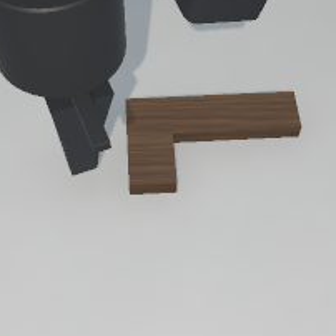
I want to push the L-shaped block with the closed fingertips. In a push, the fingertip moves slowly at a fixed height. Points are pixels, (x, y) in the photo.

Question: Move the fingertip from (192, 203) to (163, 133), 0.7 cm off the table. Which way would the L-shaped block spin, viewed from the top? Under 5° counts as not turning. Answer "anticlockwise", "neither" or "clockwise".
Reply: clockwise
